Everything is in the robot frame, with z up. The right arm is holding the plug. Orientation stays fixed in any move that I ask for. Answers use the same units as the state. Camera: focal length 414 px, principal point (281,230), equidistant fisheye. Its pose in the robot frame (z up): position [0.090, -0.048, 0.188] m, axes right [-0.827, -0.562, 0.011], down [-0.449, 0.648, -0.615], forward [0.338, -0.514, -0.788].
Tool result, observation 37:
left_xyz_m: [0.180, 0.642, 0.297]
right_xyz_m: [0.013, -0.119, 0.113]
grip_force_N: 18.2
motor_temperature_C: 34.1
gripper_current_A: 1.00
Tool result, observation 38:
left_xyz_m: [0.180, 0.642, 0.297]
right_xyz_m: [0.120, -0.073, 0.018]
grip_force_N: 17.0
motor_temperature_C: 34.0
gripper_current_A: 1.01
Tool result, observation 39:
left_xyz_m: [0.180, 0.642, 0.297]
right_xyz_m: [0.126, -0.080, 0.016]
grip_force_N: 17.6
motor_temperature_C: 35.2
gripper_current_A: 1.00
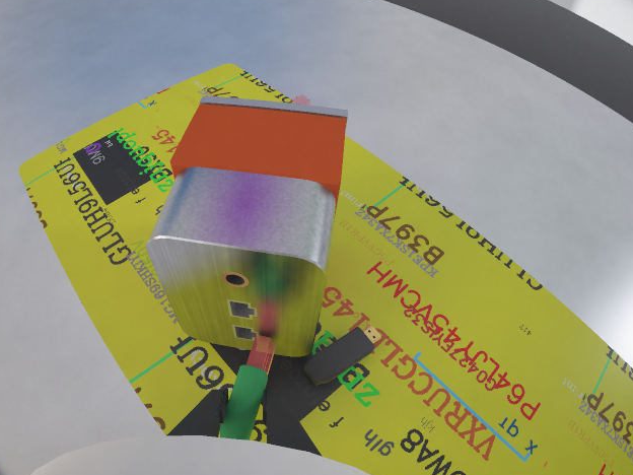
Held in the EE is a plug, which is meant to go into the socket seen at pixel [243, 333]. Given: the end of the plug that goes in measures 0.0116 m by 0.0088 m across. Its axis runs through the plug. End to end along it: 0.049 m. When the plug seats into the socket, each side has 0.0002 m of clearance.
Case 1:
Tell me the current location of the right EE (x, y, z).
[0.126, -0.080, 0.016]

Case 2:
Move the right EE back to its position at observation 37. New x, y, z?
[0.013, -0.119, 0.113]
